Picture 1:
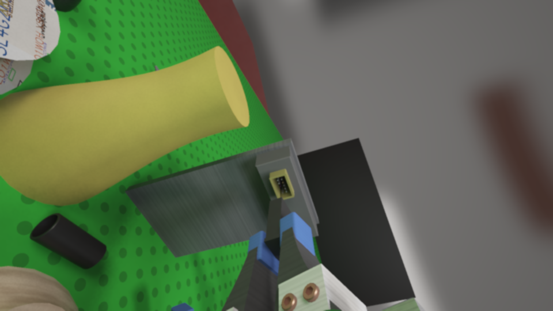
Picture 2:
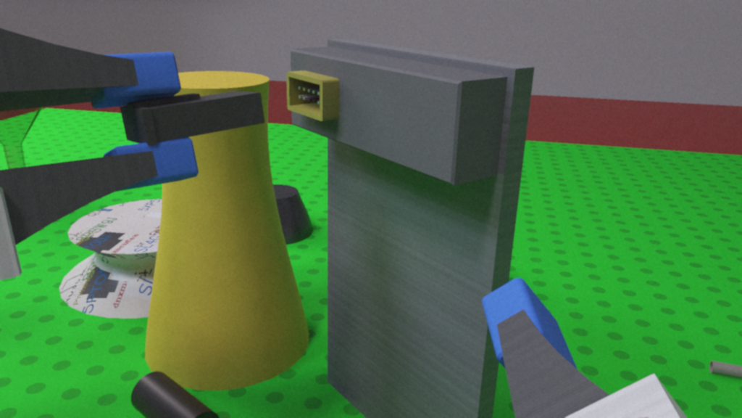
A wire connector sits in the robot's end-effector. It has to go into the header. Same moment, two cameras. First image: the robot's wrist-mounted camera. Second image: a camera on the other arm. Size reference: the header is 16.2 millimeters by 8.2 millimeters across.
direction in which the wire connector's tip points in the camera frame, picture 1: [0.05, -0.51, 0.86]
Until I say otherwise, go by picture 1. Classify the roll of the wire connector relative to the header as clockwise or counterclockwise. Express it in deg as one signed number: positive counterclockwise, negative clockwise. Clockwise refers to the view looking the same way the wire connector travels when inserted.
8
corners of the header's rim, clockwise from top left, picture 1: (271, 179), (284, 175), (292, 195), (279, 199)
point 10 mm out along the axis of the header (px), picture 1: (282, 197)
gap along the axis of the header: 17.3 mm
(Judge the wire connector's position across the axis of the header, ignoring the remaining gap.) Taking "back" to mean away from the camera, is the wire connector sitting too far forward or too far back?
too far back
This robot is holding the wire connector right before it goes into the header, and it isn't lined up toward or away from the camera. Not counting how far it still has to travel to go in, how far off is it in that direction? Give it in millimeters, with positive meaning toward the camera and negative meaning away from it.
-1.9 mm
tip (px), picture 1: (281, 208)
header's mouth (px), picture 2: (303, 95)
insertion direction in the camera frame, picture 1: [0.00, -0.48, 0.88]
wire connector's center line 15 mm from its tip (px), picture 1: (280, 228)
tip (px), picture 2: (249, 106)
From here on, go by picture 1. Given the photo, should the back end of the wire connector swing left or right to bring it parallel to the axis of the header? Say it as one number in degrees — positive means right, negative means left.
3
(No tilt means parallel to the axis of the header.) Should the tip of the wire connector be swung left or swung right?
It should be swung left.
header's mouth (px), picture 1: (282, 187)
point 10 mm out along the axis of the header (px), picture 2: (271, 98)
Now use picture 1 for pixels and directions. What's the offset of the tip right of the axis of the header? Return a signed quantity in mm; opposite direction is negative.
-0.5
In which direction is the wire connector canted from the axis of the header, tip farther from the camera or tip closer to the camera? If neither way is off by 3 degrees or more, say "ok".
ok
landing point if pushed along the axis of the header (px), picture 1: (281, 190)
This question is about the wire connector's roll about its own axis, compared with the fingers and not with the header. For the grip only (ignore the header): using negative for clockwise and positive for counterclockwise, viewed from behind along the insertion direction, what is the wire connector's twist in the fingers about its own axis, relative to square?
-12°
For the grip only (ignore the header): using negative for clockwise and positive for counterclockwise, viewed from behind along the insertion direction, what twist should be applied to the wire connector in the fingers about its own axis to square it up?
12°
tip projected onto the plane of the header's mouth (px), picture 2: (307, 100)
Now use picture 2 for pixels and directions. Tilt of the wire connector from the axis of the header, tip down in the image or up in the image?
up
